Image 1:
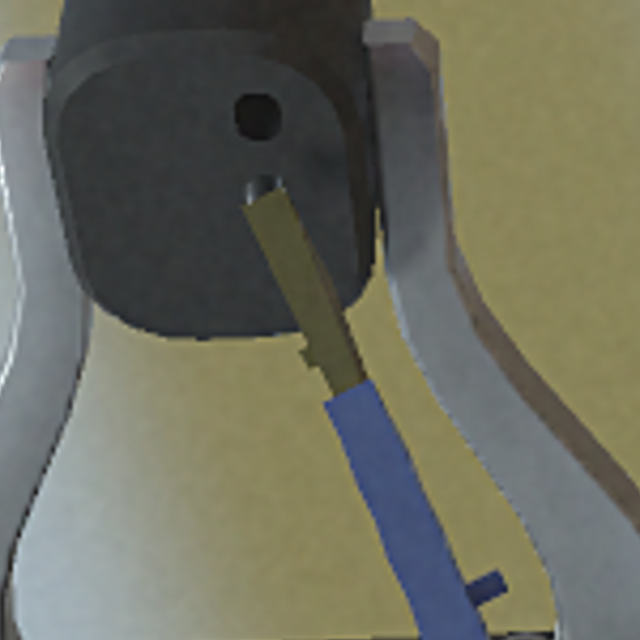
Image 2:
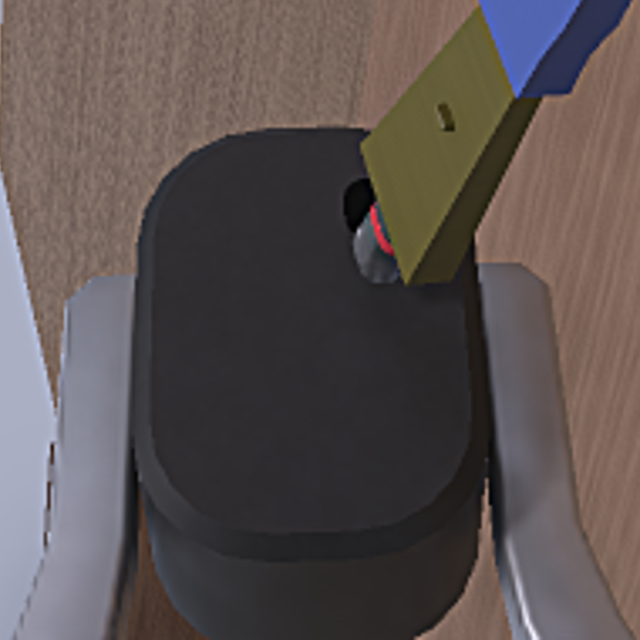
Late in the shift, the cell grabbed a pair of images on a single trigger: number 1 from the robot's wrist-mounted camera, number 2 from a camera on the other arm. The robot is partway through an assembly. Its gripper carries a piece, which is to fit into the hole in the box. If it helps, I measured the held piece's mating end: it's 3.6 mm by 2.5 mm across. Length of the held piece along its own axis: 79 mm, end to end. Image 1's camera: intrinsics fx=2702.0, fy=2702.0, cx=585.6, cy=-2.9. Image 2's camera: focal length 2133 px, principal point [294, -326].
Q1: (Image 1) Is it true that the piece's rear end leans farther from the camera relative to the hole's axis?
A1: No
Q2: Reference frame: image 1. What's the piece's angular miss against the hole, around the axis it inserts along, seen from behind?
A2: 14 degrees counterclockwise
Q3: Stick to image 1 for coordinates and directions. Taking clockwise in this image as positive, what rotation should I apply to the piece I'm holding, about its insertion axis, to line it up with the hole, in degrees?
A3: +14°
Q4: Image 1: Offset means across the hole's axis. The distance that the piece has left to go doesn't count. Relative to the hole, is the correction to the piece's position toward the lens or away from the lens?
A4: Toward the lens
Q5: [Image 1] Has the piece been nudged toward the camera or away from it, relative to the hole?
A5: Away from it
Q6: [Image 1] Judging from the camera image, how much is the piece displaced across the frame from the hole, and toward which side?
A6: 1 mm toward the right
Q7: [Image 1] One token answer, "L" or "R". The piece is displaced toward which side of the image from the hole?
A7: R
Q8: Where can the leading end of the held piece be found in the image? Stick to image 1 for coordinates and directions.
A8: [266, 195]
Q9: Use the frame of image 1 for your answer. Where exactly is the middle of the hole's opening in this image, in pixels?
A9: [258, 117]
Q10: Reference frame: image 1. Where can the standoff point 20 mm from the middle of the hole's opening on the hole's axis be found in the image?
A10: [234, 339]
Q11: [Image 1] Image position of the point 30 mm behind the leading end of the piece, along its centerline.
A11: [404, 516]
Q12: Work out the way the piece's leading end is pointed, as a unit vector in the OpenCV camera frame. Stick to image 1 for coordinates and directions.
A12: [-0.35, -0.54, 0.77]
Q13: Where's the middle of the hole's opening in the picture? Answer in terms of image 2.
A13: [368, 207]
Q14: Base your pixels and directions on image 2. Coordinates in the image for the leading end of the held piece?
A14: [375, 257]
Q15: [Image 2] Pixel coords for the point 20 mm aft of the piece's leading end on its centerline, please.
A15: [499, 66]
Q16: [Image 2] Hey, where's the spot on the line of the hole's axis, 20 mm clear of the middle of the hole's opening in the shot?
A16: [369, 20]
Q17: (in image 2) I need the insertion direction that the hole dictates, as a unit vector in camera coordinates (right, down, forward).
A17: [0.02, 0.69, 0.73]
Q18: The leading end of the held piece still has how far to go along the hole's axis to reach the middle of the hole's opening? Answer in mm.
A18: 2 mm
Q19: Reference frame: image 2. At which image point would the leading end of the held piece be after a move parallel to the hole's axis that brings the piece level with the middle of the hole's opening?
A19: [375, 276]
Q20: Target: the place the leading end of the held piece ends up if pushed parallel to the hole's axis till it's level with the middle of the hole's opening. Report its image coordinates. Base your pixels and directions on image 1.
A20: [268, 170]
